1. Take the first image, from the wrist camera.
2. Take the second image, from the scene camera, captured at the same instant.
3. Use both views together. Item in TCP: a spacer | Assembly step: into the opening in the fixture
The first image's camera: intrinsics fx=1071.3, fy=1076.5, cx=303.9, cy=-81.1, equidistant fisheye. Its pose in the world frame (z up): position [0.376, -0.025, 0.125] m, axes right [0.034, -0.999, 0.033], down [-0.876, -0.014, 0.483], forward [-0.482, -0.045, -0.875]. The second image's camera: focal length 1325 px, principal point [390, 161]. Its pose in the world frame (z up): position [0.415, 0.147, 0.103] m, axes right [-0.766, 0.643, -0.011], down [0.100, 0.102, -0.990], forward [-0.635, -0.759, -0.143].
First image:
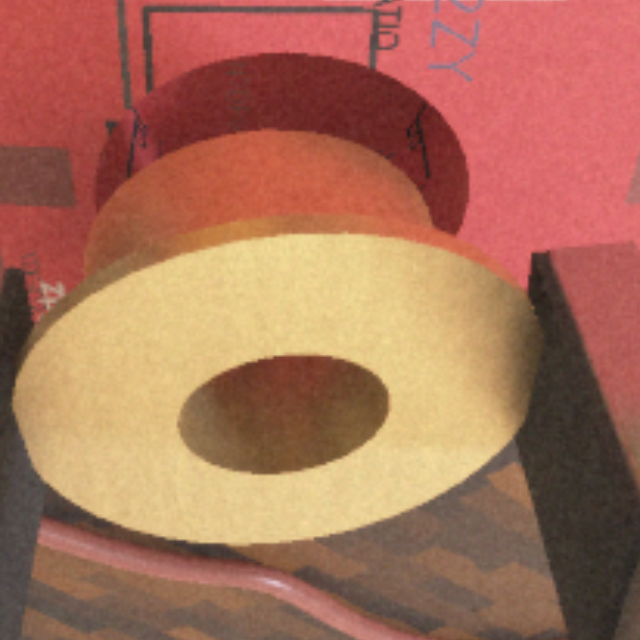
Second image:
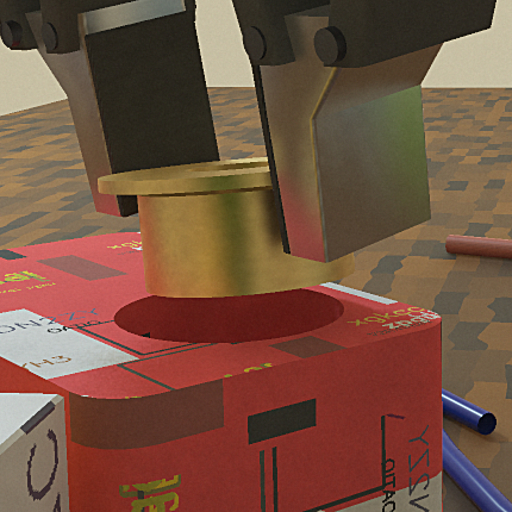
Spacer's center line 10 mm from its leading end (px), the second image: [245, 216]
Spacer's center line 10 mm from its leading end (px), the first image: [273, 344]
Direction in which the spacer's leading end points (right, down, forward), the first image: [-0.14, -0.48, 0.86]
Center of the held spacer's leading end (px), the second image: [251, 279]
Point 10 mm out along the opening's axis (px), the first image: [284, 281]
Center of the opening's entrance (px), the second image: [230, 311]
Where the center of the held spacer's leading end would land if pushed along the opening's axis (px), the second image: [252, 310]
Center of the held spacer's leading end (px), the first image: [260, 263]
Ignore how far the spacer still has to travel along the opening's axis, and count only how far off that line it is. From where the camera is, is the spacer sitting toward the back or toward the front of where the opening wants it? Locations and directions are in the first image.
back
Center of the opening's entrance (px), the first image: [282, 204]
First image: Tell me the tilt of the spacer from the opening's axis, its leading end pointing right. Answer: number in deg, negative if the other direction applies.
-6
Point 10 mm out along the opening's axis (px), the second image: [228, 249]
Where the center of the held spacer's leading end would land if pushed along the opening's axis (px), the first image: [260, 224]
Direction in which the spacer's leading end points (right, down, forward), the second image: [0.08, 0.99, 0.06]
